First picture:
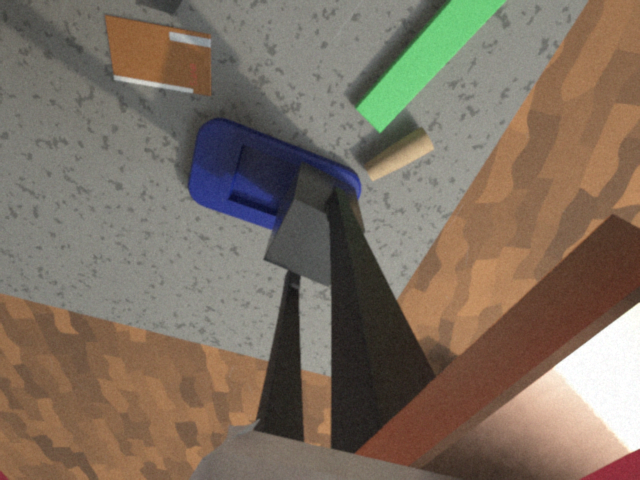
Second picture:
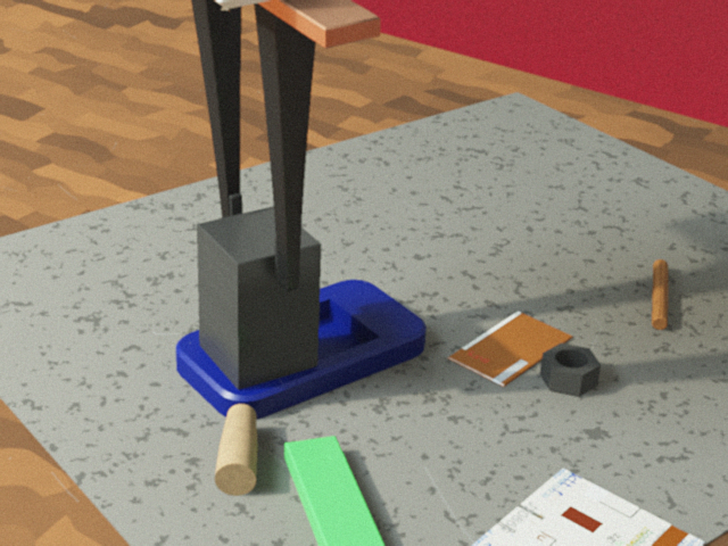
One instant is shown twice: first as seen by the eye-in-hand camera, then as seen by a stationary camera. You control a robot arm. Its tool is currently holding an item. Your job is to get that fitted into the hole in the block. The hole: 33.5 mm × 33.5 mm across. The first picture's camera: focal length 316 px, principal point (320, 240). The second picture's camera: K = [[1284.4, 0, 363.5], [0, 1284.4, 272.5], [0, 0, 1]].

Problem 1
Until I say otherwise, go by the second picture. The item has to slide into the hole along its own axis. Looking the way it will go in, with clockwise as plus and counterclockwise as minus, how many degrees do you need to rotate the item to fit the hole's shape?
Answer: -6°
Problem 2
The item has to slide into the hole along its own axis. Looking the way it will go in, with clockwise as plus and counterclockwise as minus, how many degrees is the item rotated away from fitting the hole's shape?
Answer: +6°
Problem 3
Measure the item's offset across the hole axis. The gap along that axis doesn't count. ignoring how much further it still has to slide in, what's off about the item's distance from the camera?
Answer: it's too close
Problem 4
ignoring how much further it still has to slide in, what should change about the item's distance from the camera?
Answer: make it farther
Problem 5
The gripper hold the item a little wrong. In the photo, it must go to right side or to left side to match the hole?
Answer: Right side
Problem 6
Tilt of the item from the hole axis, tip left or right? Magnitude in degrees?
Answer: 0°
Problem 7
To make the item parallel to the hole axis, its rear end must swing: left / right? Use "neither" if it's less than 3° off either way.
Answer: neither
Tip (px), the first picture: (315, 198)
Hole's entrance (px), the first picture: (263, 184)
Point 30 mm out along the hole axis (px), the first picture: (253, 206)
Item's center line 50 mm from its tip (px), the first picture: (312, 244)
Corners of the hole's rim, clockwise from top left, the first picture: (242, 144), (302, 167), (283, 219), (227, 199)
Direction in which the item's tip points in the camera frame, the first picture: [0.01, -0.50, 0.87]
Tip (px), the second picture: (257, 356)
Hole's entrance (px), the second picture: (319, 330)
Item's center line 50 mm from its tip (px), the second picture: (258, 238)
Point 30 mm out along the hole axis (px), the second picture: (322, 262)
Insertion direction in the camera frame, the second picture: [-0.05, 0.86, 0.50]
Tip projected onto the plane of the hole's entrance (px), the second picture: (257, 356)
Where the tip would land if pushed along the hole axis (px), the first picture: (315, 198)
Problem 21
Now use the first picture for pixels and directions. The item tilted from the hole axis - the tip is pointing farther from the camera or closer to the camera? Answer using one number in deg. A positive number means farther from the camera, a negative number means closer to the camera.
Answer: 0
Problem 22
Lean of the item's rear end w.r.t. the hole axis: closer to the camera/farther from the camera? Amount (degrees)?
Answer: 0°
